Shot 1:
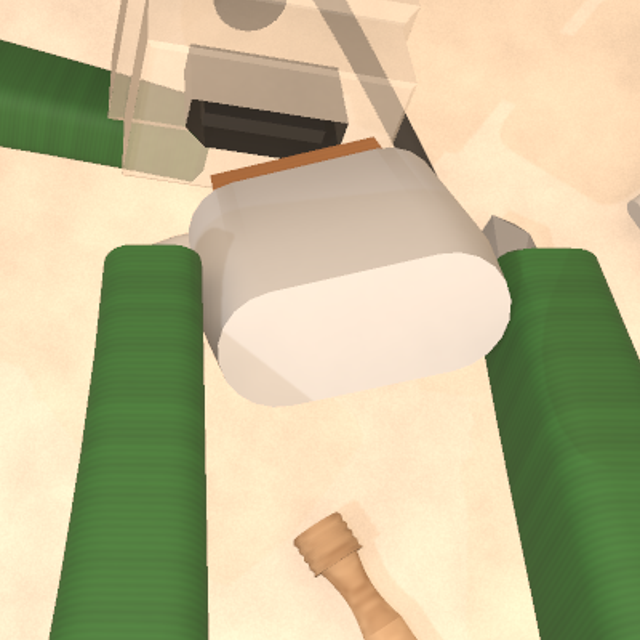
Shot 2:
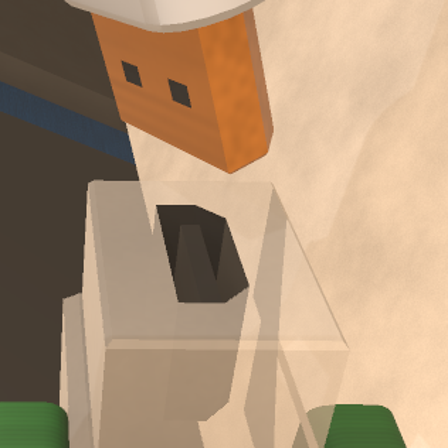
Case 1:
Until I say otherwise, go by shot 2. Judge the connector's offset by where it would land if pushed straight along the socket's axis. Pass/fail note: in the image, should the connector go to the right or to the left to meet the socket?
To the right
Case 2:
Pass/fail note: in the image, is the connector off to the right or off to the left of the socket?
Off to the left
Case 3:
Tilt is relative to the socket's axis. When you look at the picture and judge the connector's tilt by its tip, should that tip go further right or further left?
The tip should go further left.
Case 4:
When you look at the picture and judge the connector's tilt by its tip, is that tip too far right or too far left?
The tip is too far right.
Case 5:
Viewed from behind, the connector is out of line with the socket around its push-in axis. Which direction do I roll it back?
Clockwise
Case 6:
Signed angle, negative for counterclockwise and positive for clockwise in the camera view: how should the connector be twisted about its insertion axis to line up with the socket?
23.1°
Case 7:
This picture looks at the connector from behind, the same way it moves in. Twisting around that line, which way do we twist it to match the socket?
Clockwise.
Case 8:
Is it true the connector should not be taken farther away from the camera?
Yes
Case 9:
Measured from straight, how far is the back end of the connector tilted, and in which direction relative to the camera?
5.3°, toward the camera
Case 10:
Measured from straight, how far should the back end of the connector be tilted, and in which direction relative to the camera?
5.3°, away from the camera
